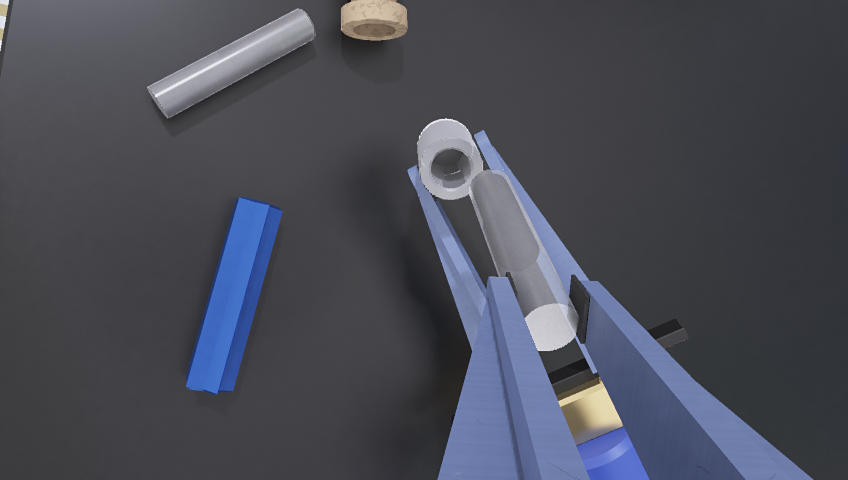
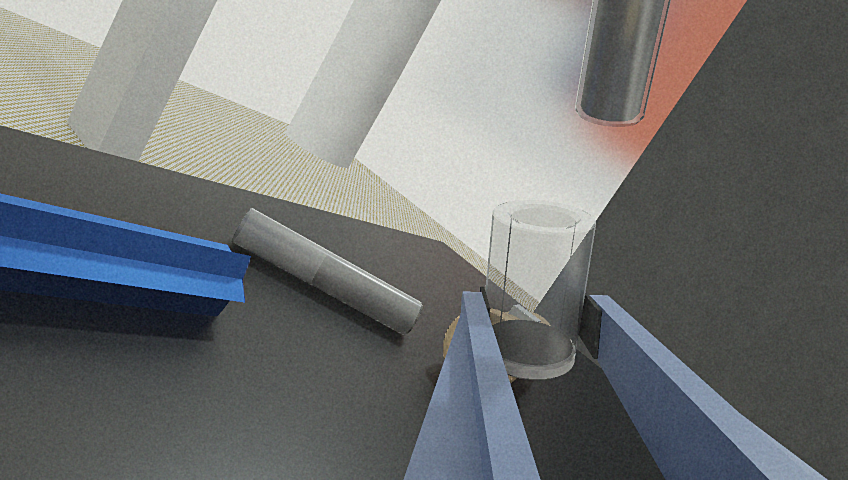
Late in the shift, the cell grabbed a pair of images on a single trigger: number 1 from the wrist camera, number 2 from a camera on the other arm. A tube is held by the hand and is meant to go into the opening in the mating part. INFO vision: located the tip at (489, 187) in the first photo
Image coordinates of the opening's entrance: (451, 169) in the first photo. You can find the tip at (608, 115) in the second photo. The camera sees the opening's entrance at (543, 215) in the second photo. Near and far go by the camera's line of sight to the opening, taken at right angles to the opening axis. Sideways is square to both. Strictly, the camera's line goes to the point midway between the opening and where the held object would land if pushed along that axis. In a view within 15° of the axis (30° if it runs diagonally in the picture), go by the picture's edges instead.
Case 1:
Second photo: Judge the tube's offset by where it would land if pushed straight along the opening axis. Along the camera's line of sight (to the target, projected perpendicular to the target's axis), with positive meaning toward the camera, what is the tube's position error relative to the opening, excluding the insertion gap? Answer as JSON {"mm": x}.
{"mm": 2.4}

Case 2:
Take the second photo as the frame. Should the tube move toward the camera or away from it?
away
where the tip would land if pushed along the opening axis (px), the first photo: (481, 168)
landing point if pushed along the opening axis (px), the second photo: (591, 224)

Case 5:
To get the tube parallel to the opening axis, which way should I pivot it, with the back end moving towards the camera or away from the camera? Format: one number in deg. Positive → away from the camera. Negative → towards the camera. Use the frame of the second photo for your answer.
10.5

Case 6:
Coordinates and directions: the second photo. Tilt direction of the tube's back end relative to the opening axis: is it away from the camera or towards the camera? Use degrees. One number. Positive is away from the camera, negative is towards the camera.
-10.5
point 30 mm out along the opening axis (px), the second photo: (559, 89)
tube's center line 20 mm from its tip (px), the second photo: (626, 21)
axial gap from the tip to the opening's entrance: 25.5 mm

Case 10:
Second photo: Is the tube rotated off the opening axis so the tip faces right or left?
left

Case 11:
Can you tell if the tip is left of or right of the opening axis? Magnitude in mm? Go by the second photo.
right, 11.3 mm

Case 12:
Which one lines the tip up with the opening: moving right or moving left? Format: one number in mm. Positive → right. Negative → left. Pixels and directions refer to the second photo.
-11.3
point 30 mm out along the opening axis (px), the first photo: (457, 192)

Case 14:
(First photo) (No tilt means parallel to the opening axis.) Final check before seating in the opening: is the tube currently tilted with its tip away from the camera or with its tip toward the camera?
It is tilted with its tip 10.6° toward the camera.
